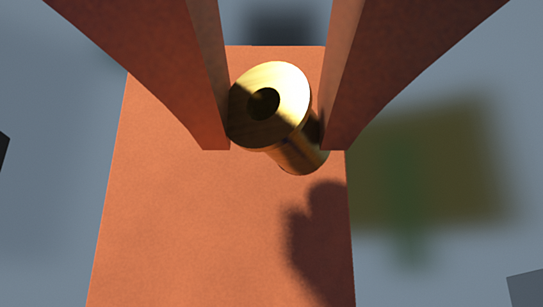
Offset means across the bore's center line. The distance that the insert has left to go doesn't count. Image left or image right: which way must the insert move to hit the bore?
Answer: Image left
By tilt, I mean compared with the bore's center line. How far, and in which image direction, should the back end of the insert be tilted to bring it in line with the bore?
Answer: 24° to the right
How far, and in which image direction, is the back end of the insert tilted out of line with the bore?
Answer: 24° to the left
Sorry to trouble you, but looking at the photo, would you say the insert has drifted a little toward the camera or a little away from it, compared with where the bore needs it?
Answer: toward
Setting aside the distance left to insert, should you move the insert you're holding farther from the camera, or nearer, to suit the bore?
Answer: Farther
